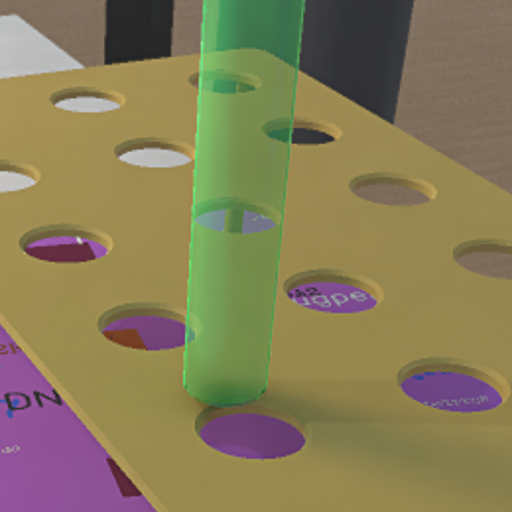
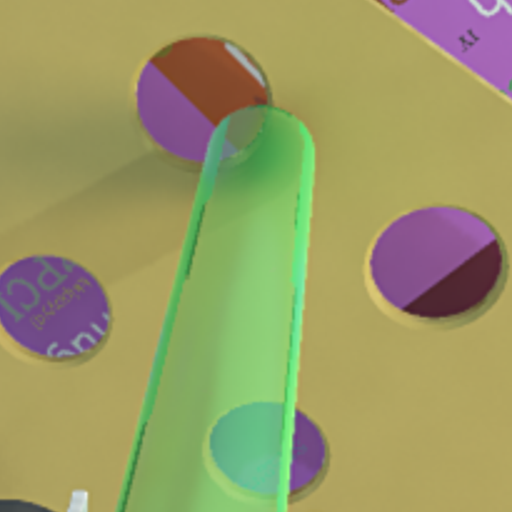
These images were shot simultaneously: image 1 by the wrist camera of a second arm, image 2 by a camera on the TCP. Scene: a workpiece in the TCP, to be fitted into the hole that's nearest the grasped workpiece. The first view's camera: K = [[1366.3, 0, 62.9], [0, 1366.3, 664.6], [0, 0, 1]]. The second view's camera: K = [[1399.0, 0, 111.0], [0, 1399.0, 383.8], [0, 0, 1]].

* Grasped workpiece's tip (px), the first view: (224, 388)
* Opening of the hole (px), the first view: (253, 427)
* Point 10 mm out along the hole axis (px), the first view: (260, 367)
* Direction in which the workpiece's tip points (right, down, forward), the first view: [0.01, 0.77, 0.64]
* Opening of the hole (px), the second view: (199, 105)
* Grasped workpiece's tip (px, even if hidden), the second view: (261, 153)
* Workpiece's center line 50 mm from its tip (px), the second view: (226, 361)
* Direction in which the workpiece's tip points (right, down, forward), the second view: [0.15, -0.51, 0.84]
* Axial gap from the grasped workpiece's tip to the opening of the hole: 1.8 mm
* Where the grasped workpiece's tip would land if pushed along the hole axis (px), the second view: (262, 148)
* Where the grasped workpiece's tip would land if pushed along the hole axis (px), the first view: (223, 399)
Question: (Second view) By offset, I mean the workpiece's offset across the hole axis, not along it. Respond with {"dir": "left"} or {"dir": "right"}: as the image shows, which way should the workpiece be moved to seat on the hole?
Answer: {"dir": "left"}
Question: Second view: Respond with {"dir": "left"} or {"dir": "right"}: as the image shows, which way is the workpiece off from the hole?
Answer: {"dir": "right"}
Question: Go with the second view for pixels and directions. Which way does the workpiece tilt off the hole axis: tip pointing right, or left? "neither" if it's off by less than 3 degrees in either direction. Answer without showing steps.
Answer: neither
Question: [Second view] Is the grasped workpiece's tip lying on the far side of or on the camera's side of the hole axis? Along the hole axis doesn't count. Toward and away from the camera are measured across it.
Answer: Far side
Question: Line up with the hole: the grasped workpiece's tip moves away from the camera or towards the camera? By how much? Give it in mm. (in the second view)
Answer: Towards, 3.1 mm
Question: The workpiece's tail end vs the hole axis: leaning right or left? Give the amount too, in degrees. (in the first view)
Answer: Left, 1.1 degrees
